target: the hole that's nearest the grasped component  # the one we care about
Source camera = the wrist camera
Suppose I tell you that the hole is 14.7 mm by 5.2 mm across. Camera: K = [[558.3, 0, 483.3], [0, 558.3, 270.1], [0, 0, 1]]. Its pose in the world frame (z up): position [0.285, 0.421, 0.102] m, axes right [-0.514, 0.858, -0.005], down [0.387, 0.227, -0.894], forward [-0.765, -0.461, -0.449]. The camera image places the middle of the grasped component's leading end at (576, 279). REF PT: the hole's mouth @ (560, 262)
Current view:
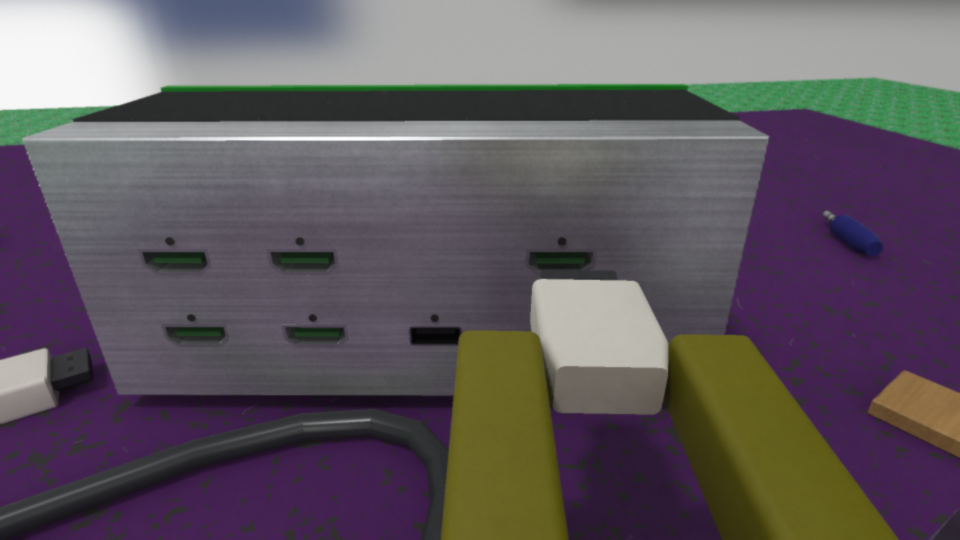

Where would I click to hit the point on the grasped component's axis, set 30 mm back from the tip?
(605, 375)
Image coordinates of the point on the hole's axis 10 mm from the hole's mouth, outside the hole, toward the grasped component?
(565, 282)
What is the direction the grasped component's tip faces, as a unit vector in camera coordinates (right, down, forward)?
[0.01, -0.45, 0.89]
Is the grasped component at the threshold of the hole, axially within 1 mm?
No
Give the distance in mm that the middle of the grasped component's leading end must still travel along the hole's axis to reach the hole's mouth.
21.6 mm
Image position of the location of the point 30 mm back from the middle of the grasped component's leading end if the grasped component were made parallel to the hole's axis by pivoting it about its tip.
(605, 375)
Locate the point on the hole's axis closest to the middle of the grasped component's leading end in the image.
(572, 309)
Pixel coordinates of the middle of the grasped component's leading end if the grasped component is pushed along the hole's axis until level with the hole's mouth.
(563, 235)
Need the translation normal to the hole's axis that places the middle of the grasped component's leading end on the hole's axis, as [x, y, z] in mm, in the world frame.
[0.1, -0.3, -6.6]
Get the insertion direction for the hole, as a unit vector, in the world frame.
[-0.86, -0.50, 0.00]
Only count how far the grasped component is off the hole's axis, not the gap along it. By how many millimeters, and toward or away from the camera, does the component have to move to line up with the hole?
6.2 mm away from the camera.
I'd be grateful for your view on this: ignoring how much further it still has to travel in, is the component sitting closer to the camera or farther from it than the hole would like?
closer
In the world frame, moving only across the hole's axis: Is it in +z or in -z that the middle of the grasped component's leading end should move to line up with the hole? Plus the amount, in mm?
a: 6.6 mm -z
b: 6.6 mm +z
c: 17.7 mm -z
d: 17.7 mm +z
a
